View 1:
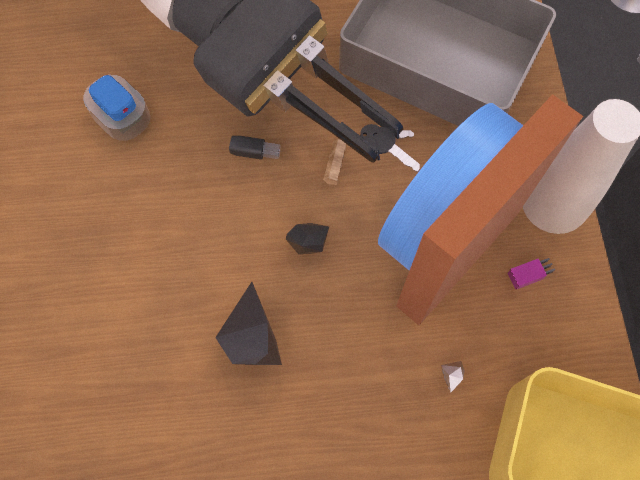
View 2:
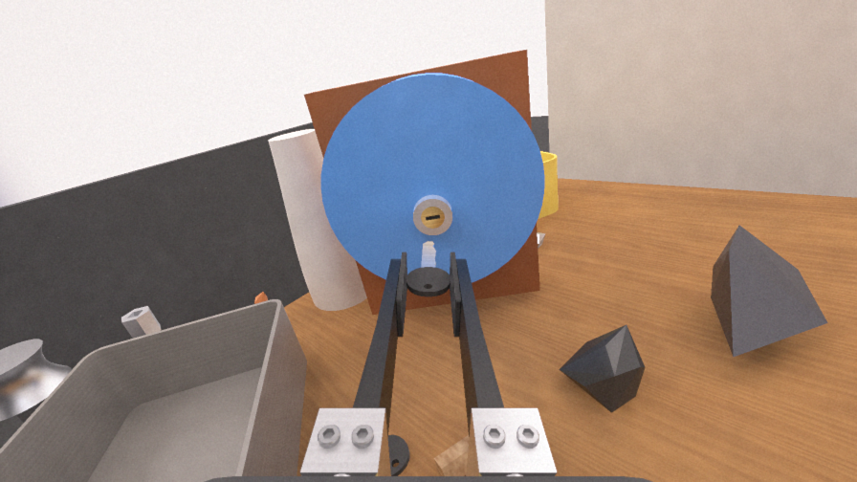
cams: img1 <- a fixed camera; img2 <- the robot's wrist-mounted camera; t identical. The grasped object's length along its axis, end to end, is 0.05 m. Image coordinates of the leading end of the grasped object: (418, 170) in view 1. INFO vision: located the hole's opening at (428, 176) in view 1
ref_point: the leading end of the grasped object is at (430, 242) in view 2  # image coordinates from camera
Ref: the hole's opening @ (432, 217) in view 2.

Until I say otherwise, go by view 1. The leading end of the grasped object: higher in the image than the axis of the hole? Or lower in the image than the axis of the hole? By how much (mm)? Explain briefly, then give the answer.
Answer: Tip at (418, 170), hole at (428, 176)
Gap along the axis ≈ 11.3 mm
Pushed straight in, it lands at (429, 179)
Its miss has a component of 1.8 px down in the image
Scale that way ≈ 1.31 px/mm
Offset = 1.8 / 1.31 = 1.4 mm
So: Lower, 1.4 mm

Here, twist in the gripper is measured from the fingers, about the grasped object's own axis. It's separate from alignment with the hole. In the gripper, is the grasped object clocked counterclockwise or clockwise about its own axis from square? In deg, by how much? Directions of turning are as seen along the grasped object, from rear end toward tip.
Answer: 0 degrees

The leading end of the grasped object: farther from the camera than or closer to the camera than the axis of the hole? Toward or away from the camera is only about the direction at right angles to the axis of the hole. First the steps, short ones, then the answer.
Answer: View 1: tip at (418, 170), hole at (428, 176)
View 2: tip at (430, 242), hole at (432, 217)
Let g be the gap along the axis, d the offset away from view 1's camera, and s the offset downward in view 1
s ≈ 1.4 mm
In view 1 it looks 9.1 mm out along the axis: 0.98 g - 0.18 d = 9.1
In view 2 it looks 14.6 mm out along the axis: 0.39 g + 0.89 d + 0.25 s = 14.6
Solving: g = 11.3 mm, d = 11.1 mm
So: Farther

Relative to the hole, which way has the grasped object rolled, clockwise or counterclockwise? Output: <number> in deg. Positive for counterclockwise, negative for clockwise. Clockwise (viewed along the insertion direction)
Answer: -10

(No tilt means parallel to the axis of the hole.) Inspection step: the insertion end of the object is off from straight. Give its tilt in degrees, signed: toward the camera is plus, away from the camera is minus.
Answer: 2°

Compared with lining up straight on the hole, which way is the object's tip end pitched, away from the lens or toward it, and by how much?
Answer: Toward the lens, 2°
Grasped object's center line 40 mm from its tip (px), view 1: (380, 139)
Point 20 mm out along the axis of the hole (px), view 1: (408, 160)
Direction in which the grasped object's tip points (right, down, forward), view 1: [0.72, 0.64, -0.27]
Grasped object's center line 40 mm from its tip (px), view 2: (428, 282)
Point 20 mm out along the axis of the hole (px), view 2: (433, 231)
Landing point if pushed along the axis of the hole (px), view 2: (430, 234)
